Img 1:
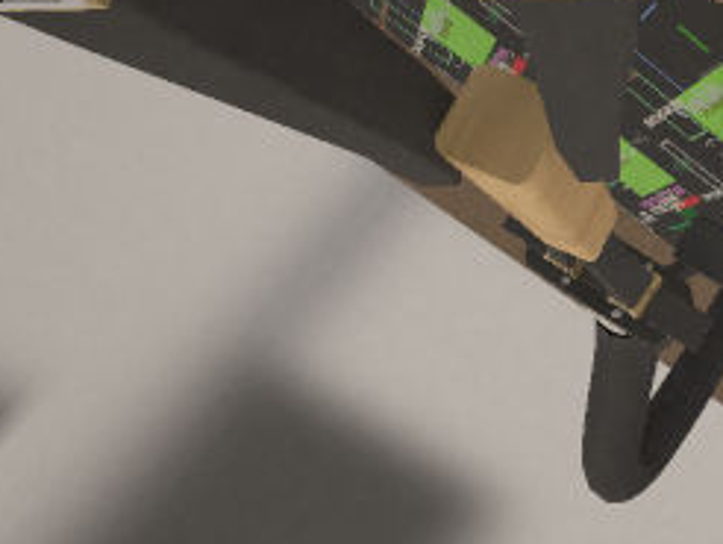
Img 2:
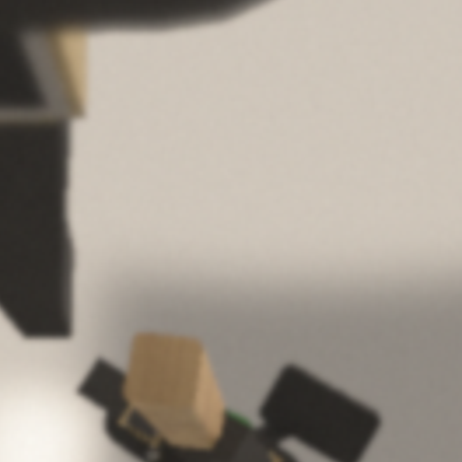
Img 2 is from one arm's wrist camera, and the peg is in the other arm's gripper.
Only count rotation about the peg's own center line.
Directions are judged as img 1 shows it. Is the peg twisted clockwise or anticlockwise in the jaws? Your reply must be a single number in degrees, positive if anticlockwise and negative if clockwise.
-25

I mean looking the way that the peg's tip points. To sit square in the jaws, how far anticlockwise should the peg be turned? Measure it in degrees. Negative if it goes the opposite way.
+25

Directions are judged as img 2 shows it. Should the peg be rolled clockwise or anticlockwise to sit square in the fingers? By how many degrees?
Clockwise, 25°
